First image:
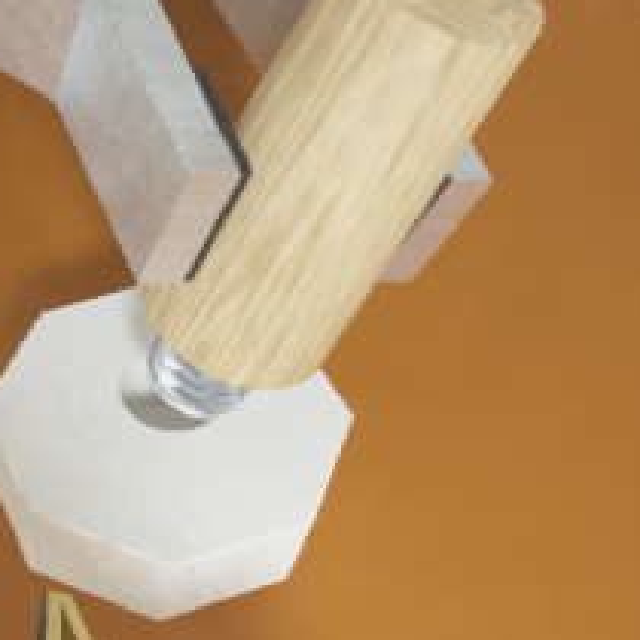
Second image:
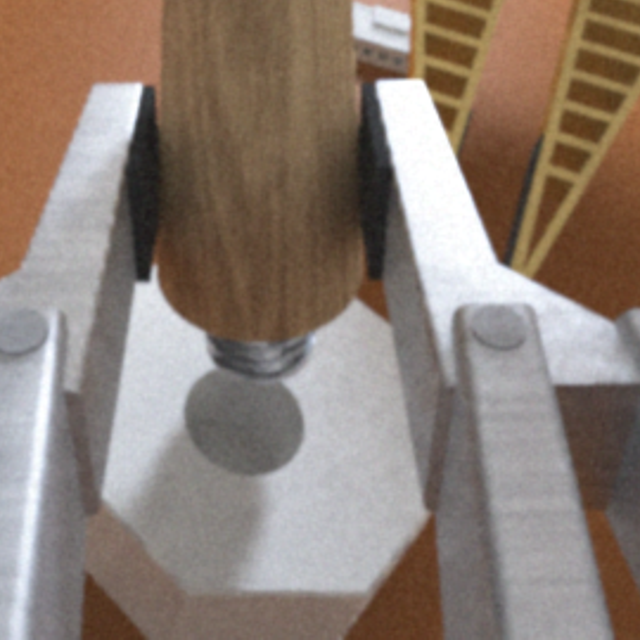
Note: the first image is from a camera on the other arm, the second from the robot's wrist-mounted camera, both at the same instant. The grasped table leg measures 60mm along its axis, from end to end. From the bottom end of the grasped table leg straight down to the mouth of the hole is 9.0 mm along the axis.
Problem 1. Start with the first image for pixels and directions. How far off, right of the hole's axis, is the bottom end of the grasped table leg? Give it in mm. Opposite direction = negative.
2.8
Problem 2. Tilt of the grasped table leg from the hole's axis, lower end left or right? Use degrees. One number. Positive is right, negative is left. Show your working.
Lower end at (193, 379)
50 mm back along its center line: (387, 74)
If it were straight, that would be at (268, 55)
The difference has a component of 122.5 px right
At about 9.78 px/mm, that's 122.5 / 9.78 = 12.5 mm
Its tail end leans asin(12.5 / 50) = 14° that way, so its lower end points left
So: -14
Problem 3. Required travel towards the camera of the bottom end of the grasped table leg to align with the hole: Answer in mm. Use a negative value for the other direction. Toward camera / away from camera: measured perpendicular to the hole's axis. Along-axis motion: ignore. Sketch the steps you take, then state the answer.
The first image: lower end at (193, 379), hole at (172, 389)
The second image: lower end at (260, 342), hole at (244, 417)
Let g be the gap along the axis, d the offset away from the first image's camera, and s the offset to the right in the first image
s ≈ 2.8 mm
In the first image it looks 2.0 mm out along the axis: 0.66 g + 0.75 d - 0.01 s = 2.0
In the second image it looks 10.0 mm out along the axis: 0.58 g - 0.8 d + 0.15 s = 10.0
Solving: g = 9.1 mm, d = -5.3 mm
So: -5.3
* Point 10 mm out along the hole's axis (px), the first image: (181, 345)
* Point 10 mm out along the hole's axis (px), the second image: (261, 374)
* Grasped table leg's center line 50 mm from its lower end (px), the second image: (257, 30)
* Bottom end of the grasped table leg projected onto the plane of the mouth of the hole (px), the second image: (246, 380)
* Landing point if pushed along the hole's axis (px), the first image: (184, 417)
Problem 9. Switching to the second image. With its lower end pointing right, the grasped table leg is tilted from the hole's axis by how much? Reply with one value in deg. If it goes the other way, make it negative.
15
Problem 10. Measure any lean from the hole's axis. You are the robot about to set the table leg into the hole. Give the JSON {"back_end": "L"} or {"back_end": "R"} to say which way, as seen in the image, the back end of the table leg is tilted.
{"back_end": "L"}
